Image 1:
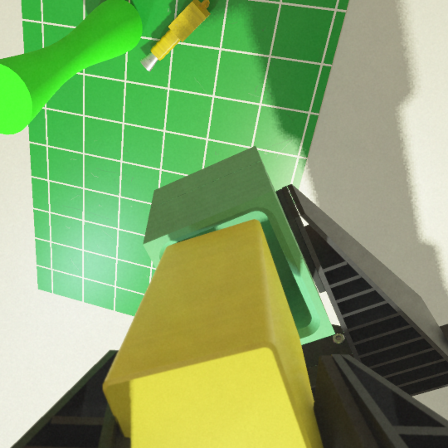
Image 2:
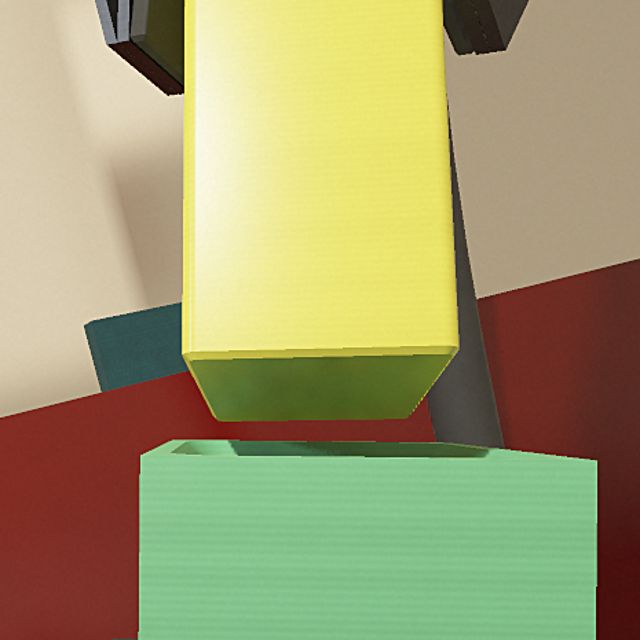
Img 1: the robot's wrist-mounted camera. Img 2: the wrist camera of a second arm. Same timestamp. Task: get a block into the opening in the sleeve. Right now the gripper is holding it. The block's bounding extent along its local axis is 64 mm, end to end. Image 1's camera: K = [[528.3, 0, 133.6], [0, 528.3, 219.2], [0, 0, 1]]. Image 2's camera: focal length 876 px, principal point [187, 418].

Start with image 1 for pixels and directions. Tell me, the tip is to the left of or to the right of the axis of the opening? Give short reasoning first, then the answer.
Tip at [232, 293], opening at [240, 289]
Gap along the axis ≈ 5.6 mm
Pushed straight in, it lands at [230, 282]
Its miss has a component of 8.7 px to the left
Scale that way ≈ 3.87 px/mm
Offset = 8.7 / 3.87 = 2.2 mm
=> Left
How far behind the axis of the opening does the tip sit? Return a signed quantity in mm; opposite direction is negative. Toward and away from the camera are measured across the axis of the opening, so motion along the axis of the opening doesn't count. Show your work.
Image 1: tip at [232, 293], opening at [240, 289]
Image 2: tip at [314, 394], opening at [331, 447]
Let g be the gap along the axis, d the offset away from image 1's camera, and s the offset to the right in image 1
s ≈ -2.2 mm
In image 1 it looks 0.7 mm out along the axis: 0.52 g + 0.86 d + 0.01 s = 0.7
In image 2 it looks 5.7 mm out along the axis: 1.0 g - 0.03 d - 0.01 s = 5.7
Solving: g = 5.6 mm, d = -2.5 mm
=> -2.5
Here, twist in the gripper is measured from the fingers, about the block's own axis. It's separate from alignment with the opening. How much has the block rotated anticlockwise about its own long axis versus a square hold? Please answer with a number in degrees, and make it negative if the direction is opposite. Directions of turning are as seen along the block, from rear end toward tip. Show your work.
Across its tip, its midline runs from [188, 306] to [277, 281]
Square in the fingers, that would run from [186, 290] to [279, 297]
So it's rolled about 21° anticlockwise
=> 21
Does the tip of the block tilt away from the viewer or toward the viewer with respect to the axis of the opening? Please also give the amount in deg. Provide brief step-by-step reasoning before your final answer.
If it were straight, the block would be seen about 31° from end-on
It's seen about 22° from end-on
Its rear end leans 31 - 22 = 9° toward the viewer, so its tip points away from the viewer
=> 9° away
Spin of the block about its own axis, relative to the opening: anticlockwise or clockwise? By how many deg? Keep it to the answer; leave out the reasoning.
5° clockwise
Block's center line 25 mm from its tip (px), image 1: [230, 339]
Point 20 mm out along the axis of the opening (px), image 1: [247, 335]
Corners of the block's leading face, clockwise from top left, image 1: [166, 247], [256, 220], [297, 340], [209, 361]
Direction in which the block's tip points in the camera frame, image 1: [0.19, -0.25, 0.95]
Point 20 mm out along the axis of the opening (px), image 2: [333, 254]
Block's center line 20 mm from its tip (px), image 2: [310, 217]
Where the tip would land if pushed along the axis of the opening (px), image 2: [313, 446]
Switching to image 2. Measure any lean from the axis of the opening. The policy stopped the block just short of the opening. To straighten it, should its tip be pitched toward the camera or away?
Its tip should be pitched away from the camera.
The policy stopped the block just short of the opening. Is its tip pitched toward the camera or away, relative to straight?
Its tip is pitched toward the camera.
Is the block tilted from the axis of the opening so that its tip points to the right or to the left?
Right
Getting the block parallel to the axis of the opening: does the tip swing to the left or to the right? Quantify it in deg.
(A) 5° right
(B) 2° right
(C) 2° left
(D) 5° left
C
